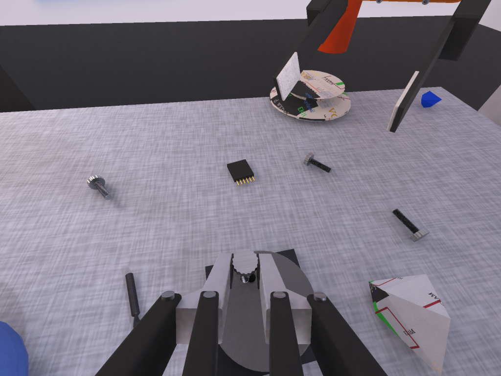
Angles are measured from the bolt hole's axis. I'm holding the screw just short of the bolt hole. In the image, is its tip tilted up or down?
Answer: Down
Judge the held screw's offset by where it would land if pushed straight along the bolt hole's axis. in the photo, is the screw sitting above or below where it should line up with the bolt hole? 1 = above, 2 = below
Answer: 2
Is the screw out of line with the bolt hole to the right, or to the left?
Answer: left
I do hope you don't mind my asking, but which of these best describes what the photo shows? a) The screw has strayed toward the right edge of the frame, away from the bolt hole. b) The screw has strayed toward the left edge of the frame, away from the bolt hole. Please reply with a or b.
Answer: b
